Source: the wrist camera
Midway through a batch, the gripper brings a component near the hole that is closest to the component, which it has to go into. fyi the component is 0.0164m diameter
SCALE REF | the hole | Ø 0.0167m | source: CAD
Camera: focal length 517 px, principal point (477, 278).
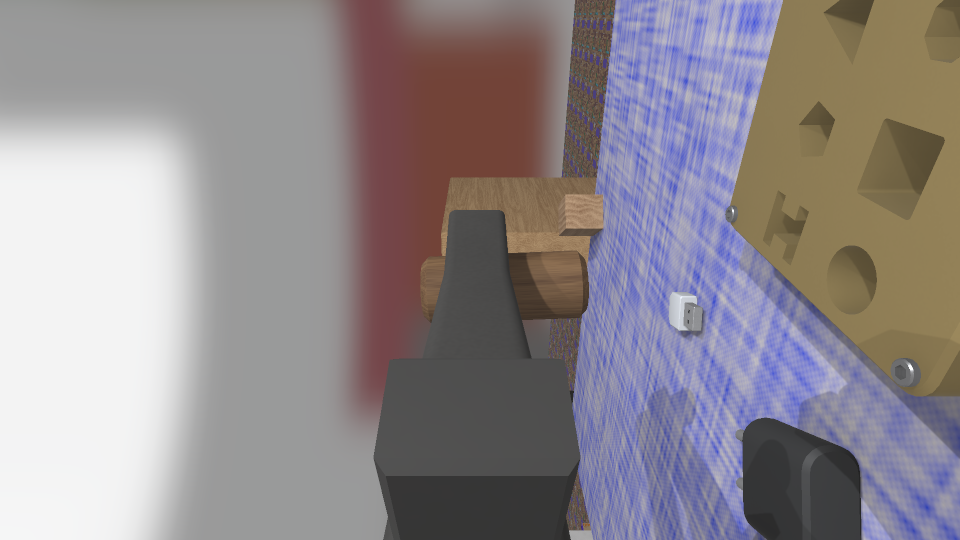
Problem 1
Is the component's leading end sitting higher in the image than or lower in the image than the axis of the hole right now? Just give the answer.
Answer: Lower
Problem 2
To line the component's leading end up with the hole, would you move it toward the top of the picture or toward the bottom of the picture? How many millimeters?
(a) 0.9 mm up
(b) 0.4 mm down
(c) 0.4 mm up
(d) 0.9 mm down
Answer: a
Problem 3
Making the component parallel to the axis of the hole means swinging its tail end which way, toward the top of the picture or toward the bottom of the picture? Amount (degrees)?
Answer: Up, 2 degrees
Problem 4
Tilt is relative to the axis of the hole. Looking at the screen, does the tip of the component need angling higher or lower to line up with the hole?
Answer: Lower
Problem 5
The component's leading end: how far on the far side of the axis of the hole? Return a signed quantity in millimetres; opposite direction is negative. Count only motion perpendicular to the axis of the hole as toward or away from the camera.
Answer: 1.2
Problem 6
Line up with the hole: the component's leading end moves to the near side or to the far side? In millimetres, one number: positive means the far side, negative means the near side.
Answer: -1.2
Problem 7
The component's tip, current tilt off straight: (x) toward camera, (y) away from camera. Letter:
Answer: x
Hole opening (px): (850, 279)
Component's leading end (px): (583, 283)
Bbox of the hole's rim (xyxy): [826, 245, 876, 314]
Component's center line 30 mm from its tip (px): (460, 288)
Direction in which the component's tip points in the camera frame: [1.00, -0.04, -0.03]
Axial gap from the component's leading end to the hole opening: 63.7 mm
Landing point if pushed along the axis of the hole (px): (846, 283)
